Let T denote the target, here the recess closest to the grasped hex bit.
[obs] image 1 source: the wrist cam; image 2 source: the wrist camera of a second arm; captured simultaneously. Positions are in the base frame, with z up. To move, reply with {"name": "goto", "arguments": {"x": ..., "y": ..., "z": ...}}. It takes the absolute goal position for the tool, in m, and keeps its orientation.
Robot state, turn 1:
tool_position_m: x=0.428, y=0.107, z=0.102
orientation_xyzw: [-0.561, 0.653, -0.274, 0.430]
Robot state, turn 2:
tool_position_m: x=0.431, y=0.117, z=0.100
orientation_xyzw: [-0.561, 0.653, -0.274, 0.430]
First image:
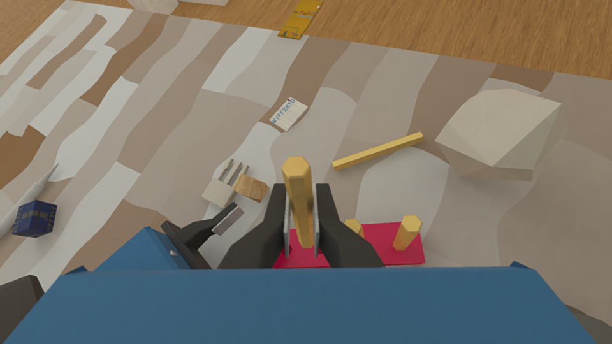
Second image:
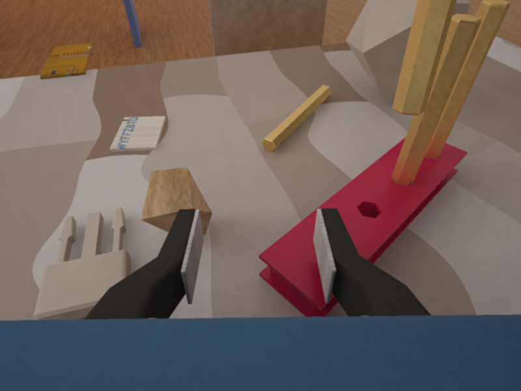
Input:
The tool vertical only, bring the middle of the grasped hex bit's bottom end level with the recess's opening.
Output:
{"name": "goto", "arguments": {"x": 0.431, "y": 0.117, "z": 0.057}}
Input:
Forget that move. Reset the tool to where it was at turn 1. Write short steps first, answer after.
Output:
Now at x=0.431, y=0.117, z=0.100
Move by x=-0.003, y=-0.010, z=0.002
x: 0.431 - 0.003 = 0.428
y: 0.117 - 0.010 = 0.107
z: 0.100 + 0.002 = 0.102
Answer: {"name": "goto", "arguments": {"x": 0.428, "y": 0.107, "z": 0.102}}
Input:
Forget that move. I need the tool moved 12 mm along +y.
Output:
{"name": "goto", "arguments": {"x": 0.431, "y": 0.129, "z": 0.100}}
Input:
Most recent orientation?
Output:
[-0.561, 0.653, -0.274, 0.430]
